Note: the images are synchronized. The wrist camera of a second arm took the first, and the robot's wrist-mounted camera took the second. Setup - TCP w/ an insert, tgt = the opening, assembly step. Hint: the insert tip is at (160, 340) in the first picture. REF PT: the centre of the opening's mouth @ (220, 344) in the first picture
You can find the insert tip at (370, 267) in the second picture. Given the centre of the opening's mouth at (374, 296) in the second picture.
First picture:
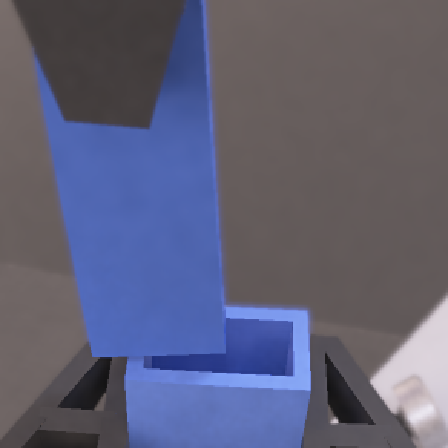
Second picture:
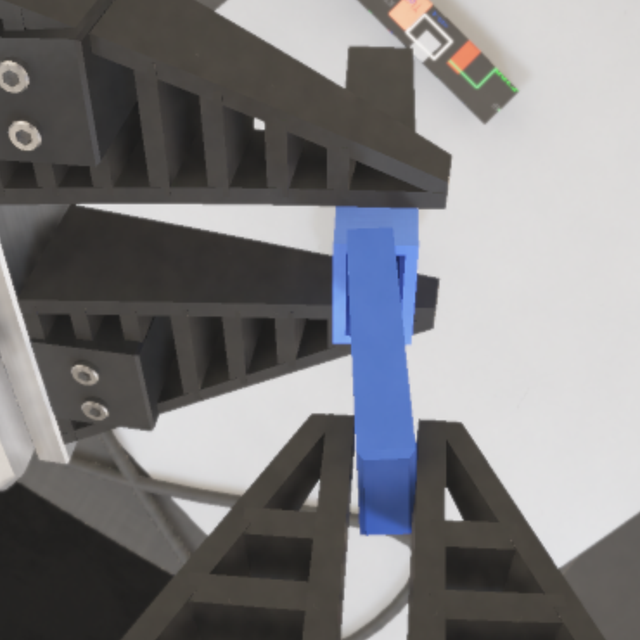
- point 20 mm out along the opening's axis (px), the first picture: (229, 171)
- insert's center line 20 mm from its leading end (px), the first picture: (136, 155)
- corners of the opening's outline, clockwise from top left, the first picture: (150, 313), (292, 321), (293, 376), (143, 368)
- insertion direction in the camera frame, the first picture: [-0.05, 0.73, 0.68]
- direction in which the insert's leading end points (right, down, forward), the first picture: [0.04, 0.77, 0.63]
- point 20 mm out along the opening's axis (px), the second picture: (371, 425)
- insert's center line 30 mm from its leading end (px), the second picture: (384, 458)
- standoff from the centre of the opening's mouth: 0.8 mm
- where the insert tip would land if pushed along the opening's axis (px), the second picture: (370, 263)
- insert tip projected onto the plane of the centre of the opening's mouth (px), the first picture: (160, 345)
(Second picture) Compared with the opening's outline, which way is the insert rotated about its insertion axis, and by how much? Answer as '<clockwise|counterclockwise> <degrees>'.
counterclockwise 2.4
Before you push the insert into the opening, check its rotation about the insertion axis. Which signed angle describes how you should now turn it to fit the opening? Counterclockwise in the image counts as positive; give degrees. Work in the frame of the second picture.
-2.4°
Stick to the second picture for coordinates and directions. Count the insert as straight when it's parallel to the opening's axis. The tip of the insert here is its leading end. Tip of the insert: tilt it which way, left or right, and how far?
3.4° to the right
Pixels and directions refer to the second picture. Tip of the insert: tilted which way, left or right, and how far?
3.4° to the left
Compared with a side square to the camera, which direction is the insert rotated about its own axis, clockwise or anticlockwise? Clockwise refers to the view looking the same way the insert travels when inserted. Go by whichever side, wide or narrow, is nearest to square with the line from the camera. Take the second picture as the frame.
clockwise
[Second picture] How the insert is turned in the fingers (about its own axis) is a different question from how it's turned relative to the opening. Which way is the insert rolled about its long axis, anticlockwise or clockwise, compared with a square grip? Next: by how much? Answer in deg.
anticlockwise, 2.9°
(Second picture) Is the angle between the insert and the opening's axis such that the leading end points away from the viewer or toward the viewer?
away
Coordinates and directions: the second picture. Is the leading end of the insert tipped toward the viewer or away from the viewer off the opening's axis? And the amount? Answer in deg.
away, 5.3°
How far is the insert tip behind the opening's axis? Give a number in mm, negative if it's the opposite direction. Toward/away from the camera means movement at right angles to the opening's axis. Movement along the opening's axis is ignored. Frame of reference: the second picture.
-5.5
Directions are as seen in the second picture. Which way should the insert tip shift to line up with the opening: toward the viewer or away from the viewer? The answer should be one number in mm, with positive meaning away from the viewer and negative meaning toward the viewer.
5.5
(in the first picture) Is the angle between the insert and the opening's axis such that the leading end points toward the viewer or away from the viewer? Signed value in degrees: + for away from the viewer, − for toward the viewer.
-3.6
